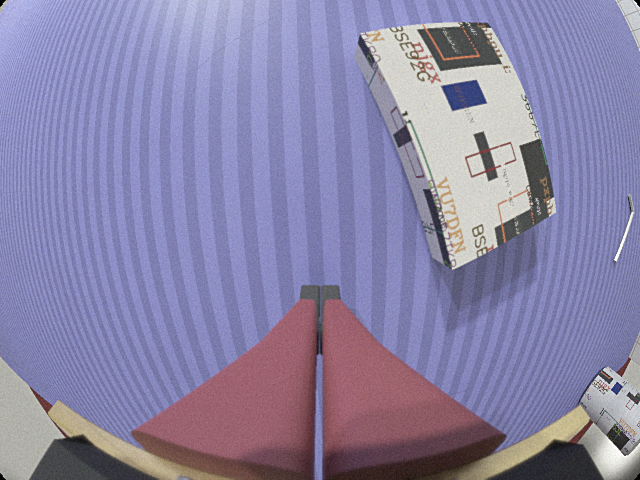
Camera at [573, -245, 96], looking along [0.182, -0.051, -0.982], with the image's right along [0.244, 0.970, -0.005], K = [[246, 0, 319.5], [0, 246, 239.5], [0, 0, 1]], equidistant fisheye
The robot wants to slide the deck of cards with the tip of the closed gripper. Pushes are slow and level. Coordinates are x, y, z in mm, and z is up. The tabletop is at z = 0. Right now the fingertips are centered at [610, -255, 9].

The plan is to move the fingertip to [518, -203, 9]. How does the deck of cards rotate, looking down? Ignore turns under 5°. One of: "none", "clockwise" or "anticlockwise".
clockwise

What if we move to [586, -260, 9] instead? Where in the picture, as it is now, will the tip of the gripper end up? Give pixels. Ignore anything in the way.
[291, 239]
